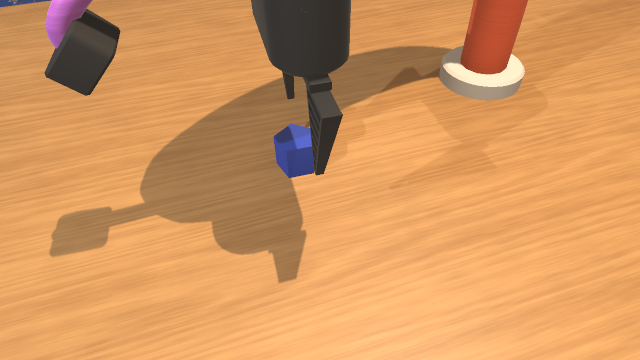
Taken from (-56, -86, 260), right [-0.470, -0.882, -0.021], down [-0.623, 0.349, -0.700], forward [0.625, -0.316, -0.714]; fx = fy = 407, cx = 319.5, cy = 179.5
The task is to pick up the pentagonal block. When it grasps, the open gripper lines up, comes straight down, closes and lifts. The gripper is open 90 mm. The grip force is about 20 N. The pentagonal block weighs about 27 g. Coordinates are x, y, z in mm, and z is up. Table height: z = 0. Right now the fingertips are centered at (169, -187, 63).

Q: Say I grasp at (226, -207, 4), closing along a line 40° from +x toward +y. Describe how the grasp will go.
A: The fingers miss it, and close on air.
